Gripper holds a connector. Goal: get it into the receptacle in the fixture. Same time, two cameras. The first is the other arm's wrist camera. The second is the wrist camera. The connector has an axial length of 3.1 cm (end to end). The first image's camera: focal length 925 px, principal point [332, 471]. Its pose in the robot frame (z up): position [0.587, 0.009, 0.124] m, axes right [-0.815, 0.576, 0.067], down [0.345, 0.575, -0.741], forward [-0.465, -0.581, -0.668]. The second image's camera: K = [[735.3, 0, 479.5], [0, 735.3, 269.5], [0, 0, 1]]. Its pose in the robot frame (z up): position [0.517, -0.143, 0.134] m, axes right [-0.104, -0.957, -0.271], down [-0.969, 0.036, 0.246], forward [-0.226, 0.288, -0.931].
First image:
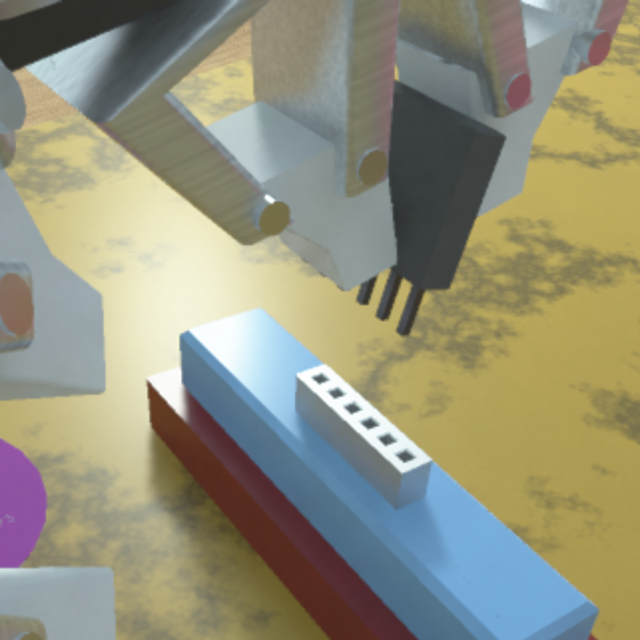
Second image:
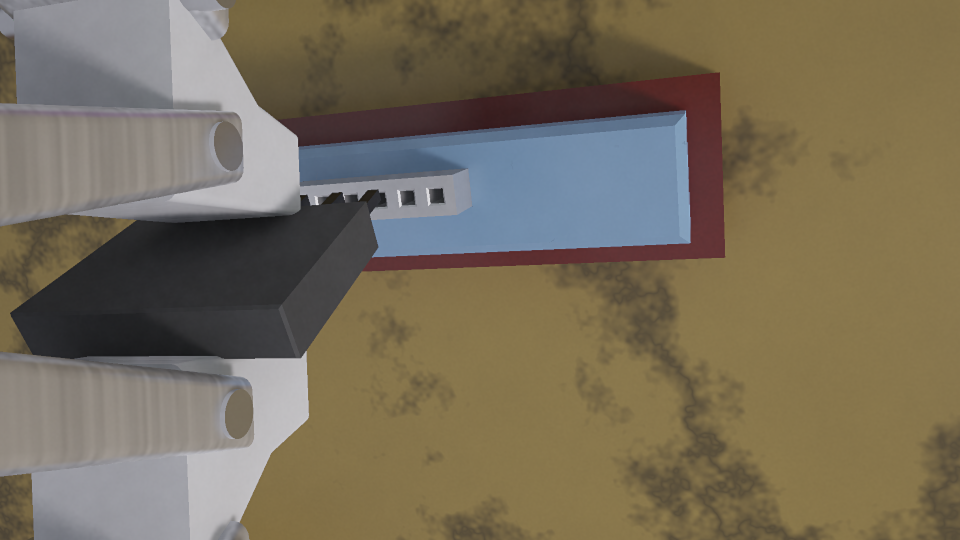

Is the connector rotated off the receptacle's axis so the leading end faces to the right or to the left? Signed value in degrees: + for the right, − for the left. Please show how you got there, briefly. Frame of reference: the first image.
Leading end at [352, 295]
30 mm back along its center line: [413, 103]
If it were straight, that would be at [370, 105]
The difference has a component of 43.4 px to the right
At about 7.17 px/mm, that's 43.4 / 7.17 = 6.1 mm
Its rear end leans asin(6.1 / 30) = 12° that way, so its leading end points to the left
Answer: -12
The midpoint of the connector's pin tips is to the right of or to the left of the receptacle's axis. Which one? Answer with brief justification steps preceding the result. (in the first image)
Leading end at [352, 295], receptacle at [361, 415]
Gap along the axis ≈ 25.3 mm
Pushed straight in, it lands at [340, 419]
Its miss has a component of 19.9 px to the left
Scale that way ≈ 5.63 px/mm
Offset = 19.9 / 5.63 = 3.5 mm
Answer: left
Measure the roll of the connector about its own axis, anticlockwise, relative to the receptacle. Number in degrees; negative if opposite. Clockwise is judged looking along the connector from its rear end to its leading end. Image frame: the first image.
0
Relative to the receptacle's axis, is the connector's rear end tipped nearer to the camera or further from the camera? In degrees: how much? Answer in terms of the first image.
11 deg further
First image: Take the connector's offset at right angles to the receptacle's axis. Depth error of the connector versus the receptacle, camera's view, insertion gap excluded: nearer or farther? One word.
nearer
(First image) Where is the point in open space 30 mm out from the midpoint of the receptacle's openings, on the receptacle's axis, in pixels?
[378, 265]
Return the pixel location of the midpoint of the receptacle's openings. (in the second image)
[364, 201]
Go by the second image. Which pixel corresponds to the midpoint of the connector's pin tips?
[286, 201]
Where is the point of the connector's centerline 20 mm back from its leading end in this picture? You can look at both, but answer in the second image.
[208, 277]
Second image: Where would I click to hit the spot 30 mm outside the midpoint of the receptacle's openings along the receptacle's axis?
[267, 237]
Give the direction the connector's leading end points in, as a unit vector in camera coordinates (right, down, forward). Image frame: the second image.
[0.22, -0.50, 0.84]
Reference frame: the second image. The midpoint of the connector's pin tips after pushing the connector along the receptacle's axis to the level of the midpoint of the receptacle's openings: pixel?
[365, 177]
